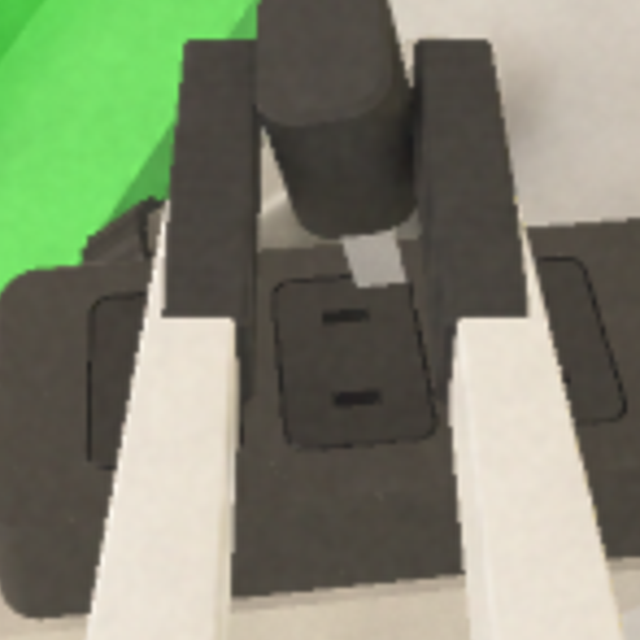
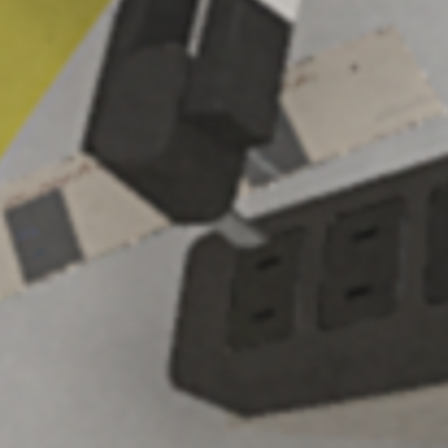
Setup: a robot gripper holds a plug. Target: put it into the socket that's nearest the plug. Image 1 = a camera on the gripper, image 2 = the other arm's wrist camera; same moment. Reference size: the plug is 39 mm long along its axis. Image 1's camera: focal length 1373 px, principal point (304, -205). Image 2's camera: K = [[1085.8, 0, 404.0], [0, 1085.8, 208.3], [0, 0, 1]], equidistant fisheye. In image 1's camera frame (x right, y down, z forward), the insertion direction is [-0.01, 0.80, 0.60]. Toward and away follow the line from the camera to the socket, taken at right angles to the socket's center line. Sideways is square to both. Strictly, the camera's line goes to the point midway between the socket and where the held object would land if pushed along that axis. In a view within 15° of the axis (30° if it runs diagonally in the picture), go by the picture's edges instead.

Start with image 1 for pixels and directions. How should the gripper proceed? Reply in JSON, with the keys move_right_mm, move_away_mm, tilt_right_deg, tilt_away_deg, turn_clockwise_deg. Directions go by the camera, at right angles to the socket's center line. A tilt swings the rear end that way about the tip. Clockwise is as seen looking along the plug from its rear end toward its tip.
{"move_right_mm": -3.0, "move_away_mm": -0.7, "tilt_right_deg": 12, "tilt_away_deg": 2, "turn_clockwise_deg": -6}
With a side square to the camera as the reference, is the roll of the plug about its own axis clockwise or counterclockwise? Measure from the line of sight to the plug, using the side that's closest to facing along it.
clockwise
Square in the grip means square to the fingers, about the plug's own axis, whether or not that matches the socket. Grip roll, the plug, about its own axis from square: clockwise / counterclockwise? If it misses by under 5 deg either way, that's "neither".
neither
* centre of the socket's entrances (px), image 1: (351, 356)
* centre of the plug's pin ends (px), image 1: (379, 238)
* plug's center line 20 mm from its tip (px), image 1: (351, 141)
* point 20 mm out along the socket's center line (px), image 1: (354, 272)
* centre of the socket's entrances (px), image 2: (361, 263)
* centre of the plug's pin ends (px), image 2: (260, 211)
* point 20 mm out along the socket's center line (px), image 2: (297, 222)
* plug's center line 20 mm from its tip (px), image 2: (202, 159)
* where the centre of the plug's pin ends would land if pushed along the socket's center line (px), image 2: (349, 266)
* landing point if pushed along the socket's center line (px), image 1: (372, 353)
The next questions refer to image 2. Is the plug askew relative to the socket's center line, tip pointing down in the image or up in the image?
down
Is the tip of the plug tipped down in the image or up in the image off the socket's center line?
down
